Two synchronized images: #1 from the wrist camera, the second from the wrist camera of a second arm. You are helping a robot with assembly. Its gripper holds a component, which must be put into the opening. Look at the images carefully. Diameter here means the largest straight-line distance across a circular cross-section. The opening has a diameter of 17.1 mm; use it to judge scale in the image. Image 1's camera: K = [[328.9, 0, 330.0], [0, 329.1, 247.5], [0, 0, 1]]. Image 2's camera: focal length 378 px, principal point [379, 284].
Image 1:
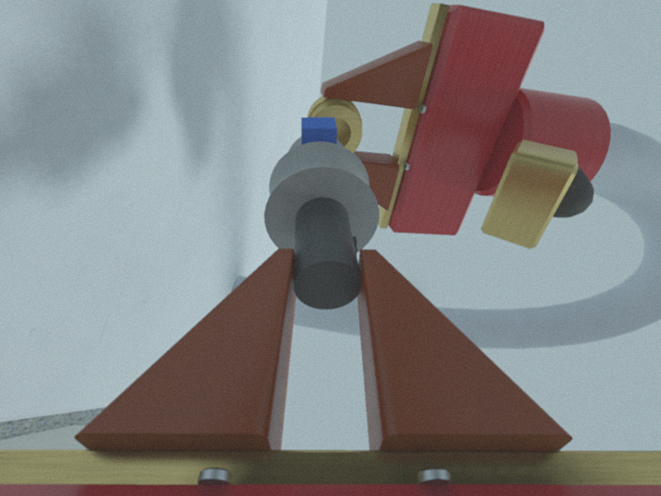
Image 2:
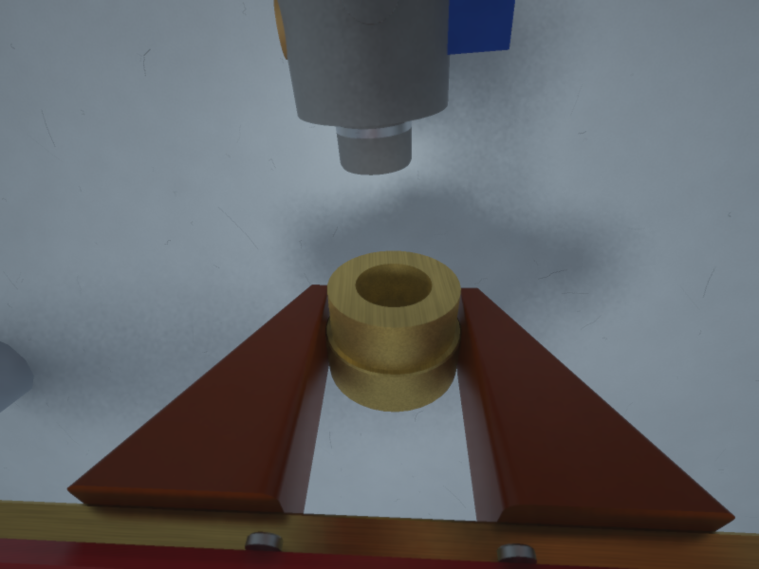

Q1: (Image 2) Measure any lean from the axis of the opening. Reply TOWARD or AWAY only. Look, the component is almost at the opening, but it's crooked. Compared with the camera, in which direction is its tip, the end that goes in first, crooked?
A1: AWAY
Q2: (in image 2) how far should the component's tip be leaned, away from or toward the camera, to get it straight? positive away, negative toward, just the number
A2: -2°
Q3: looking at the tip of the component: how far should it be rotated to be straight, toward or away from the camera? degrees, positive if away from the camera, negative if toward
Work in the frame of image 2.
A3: -2°
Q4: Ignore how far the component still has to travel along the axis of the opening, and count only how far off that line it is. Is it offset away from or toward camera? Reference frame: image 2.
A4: Away
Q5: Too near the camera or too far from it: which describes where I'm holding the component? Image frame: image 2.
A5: Too far from it.
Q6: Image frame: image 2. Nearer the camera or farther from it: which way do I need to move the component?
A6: Nearer the camera.
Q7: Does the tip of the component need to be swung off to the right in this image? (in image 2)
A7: No.
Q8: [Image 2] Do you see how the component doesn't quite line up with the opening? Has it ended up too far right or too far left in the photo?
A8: It's ended up too far left.
